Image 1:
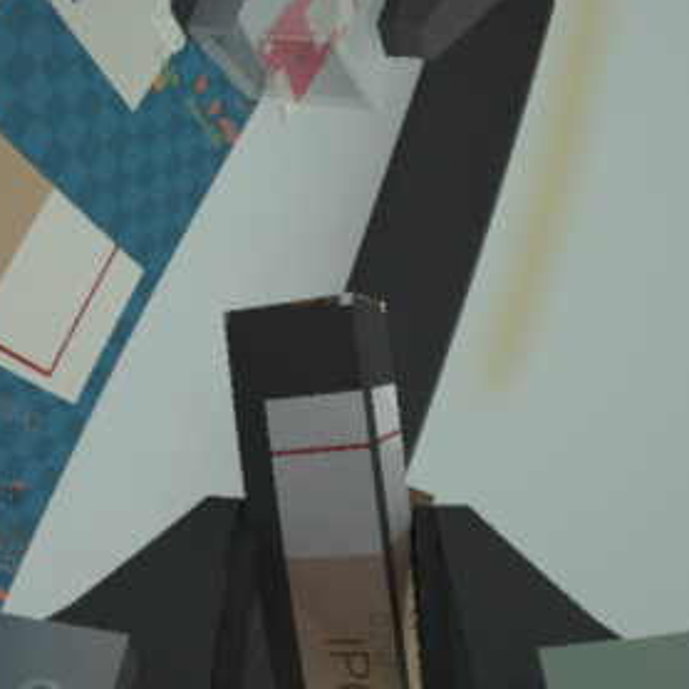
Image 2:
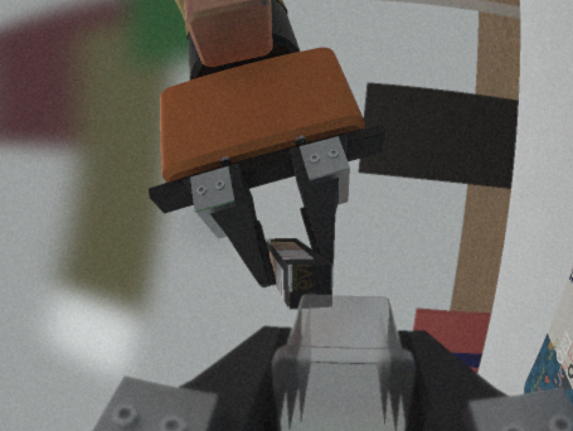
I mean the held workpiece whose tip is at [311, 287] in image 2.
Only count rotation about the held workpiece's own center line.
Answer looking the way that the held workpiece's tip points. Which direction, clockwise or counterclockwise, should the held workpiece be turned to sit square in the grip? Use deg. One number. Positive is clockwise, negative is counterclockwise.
17

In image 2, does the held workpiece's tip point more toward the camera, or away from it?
toward
